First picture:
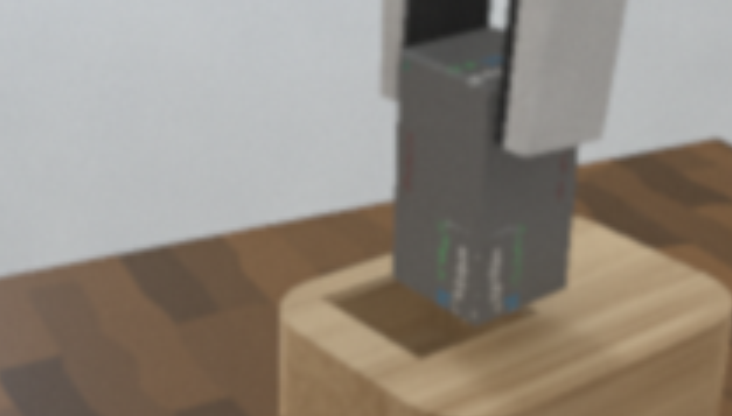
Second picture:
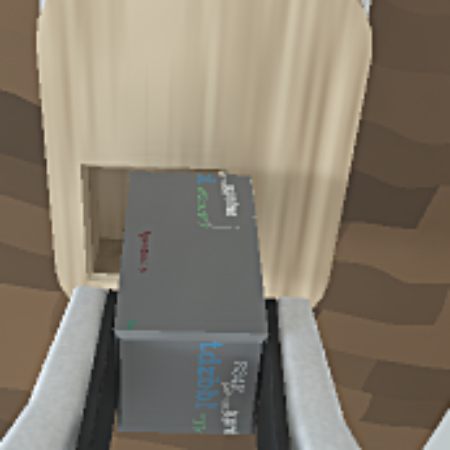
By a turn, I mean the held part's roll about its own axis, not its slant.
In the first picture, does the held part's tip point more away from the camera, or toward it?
Away
